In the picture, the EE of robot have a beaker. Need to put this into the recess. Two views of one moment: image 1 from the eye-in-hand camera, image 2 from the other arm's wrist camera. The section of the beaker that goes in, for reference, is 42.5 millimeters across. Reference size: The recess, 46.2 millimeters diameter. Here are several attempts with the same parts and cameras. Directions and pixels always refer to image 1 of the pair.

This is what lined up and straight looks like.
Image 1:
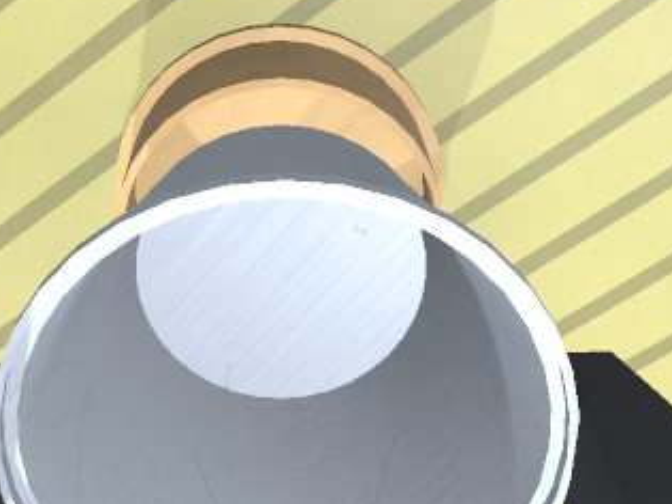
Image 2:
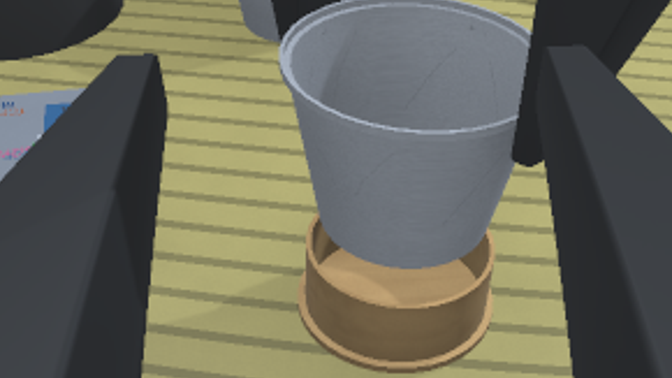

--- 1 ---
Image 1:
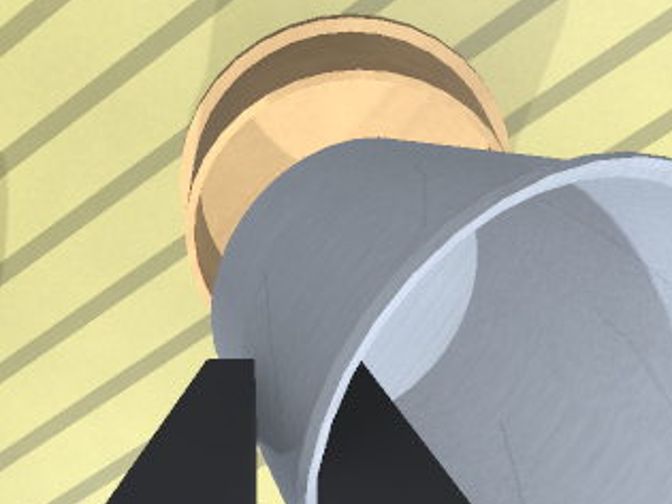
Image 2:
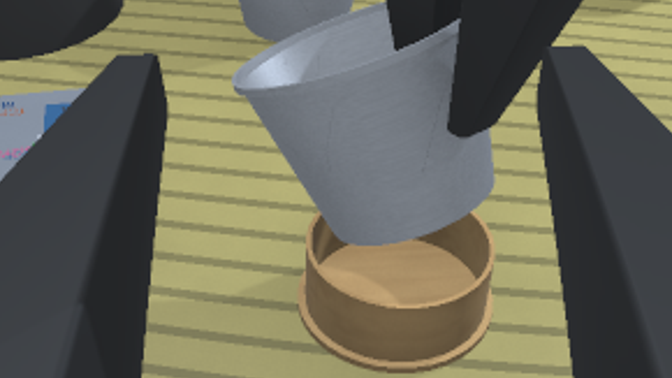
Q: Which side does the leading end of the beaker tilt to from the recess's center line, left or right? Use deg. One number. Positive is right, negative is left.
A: -27
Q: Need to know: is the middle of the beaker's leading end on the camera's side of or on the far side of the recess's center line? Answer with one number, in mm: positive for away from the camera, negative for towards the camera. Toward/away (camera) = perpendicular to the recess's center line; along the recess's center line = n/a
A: +2.3
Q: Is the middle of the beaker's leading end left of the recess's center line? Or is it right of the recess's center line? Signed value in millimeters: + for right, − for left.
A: -1.2
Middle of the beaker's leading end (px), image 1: (351, 289)
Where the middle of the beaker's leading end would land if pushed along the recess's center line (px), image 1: (346, 252)
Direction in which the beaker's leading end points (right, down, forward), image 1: [-0.45, -0.44, 0.78]
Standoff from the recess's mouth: 12.0 mm

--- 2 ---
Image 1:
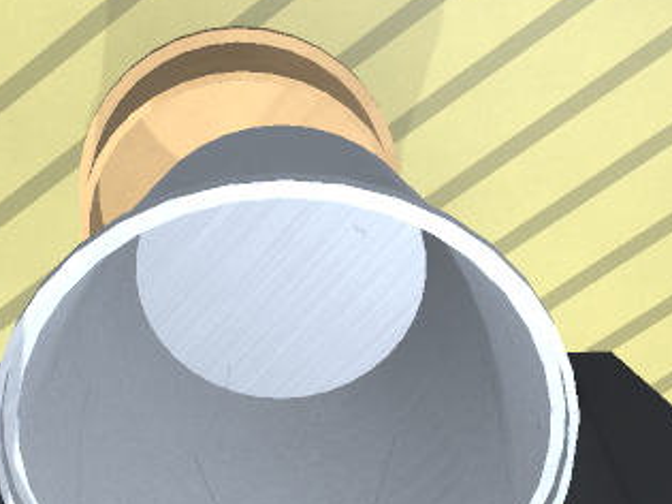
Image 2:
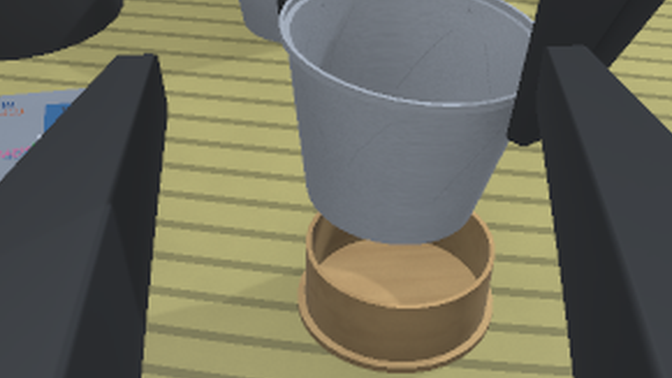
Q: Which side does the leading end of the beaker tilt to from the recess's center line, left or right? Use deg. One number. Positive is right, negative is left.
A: +3
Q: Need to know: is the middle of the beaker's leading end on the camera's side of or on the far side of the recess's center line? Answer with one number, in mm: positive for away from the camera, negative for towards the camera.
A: +0.6
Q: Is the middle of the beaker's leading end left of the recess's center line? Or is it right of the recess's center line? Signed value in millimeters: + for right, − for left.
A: +4.7
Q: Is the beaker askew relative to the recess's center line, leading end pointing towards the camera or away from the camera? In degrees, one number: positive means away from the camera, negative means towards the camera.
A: -3
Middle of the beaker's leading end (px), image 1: (280, 272)
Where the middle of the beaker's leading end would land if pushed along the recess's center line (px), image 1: (275, 234)
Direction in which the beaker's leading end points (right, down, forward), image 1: [0.00, -0.54, 0.84]
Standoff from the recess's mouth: 14.4 mm

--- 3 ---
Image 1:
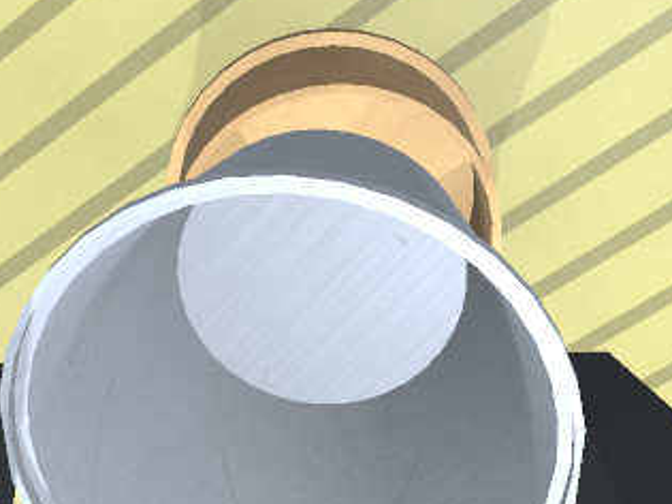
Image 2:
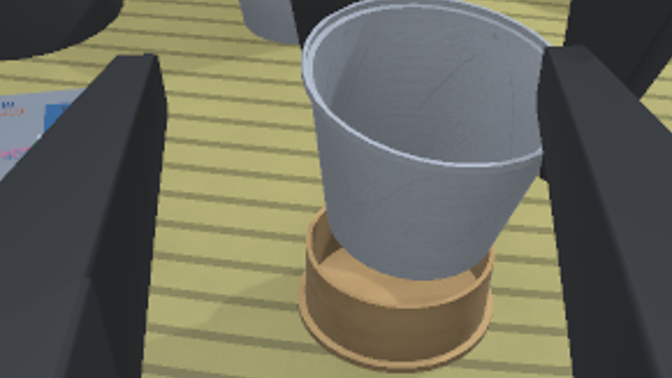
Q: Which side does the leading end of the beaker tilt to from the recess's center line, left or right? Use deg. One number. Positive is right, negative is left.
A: +7
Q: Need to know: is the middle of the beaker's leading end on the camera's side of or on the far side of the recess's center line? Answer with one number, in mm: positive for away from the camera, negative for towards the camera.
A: -0.5
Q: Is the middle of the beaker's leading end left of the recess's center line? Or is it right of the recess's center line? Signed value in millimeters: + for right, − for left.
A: -2.6
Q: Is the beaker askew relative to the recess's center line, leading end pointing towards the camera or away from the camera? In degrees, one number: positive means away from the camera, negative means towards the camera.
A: +2
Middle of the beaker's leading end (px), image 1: (320, 277)
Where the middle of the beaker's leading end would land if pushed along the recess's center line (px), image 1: (318, 246)
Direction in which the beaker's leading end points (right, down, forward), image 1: [0.12, -0.52, 0.85]
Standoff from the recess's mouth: 10.1 mm

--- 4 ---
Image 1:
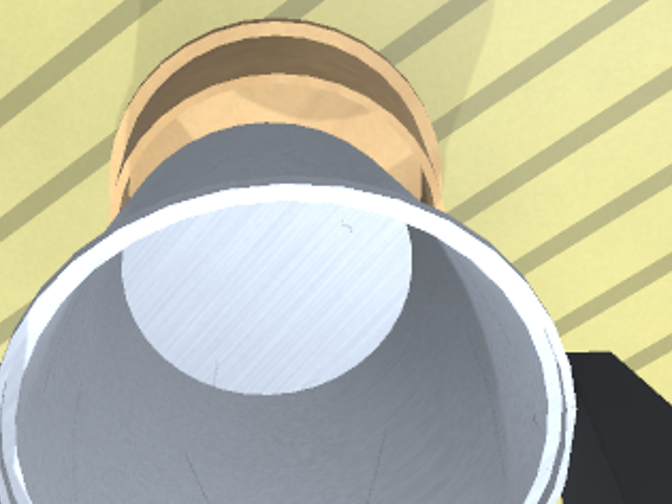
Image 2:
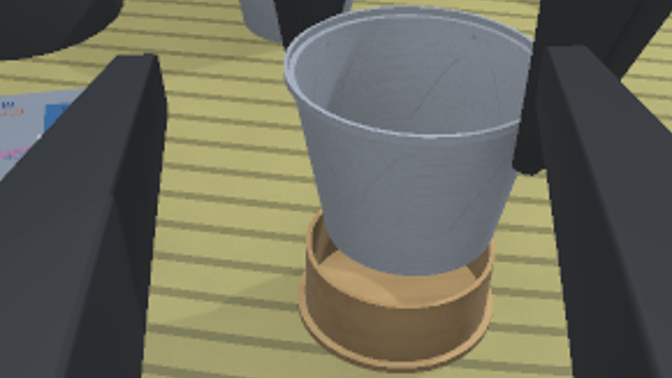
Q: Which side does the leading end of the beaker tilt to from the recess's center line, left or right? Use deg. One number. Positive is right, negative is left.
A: -2
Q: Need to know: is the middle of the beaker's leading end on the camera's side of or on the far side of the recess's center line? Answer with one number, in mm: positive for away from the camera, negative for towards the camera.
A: +0.9
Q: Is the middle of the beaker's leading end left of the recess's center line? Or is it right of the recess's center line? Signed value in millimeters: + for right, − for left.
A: -1.5
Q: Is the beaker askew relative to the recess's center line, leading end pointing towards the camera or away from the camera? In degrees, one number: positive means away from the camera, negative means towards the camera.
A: -1
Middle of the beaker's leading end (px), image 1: (267, 269)
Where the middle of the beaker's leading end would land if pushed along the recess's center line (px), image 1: (267, 247)
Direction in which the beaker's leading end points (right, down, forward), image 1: [-0.05, -0.55, 0.84]
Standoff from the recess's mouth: 7.2 mm
